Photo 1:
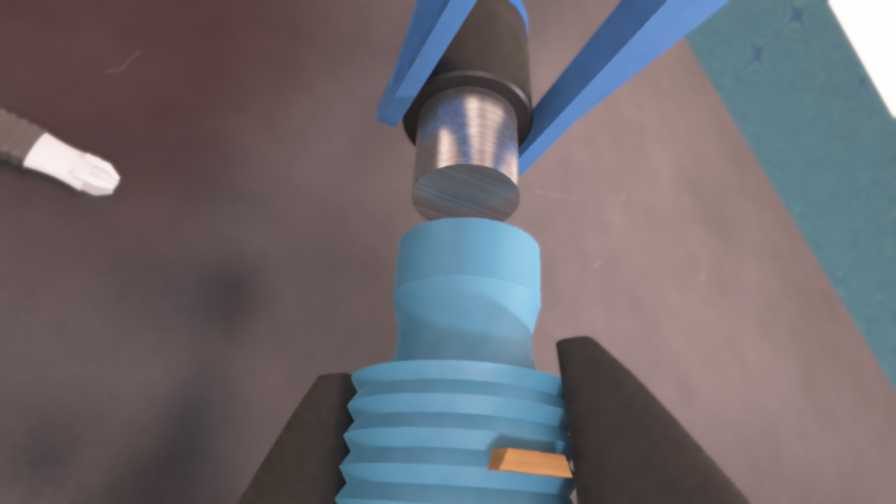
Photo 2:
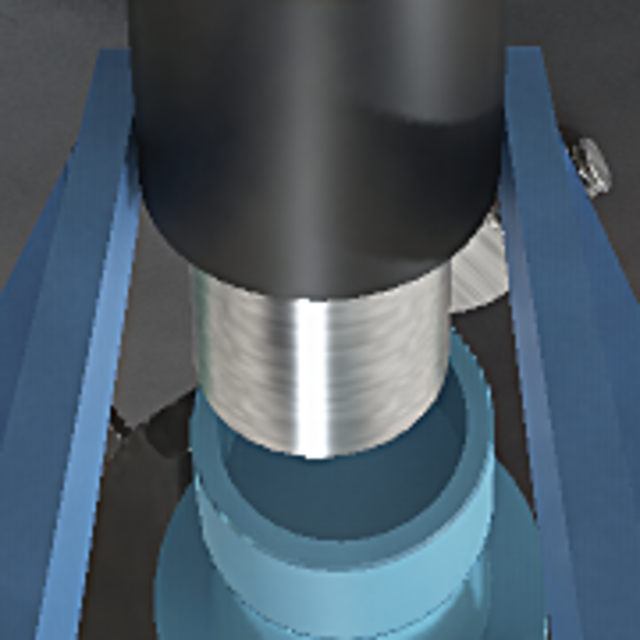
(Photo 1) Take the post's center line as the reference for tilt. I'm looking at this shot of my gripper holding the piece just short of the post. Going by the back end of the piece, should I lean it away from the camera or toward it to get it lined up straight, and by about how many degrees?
Toward the camera, 6°
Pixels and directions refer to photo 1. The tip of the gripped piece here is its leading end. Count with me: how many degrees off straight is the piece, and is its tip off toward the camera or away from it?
6 degrees, toward the camera.
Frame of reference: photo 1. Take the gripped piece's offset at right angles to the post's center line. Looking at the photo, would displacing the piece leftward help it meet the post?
Yes
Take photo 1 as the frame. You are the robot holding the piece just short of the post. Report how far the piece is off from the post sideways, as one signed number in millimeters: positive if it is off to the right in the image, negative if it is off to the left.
+0.8 mm
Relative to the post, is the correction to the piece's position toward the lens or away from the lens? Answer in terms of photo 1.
Toward the lens
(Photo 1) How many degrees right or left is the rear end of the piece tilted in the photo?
2° left.
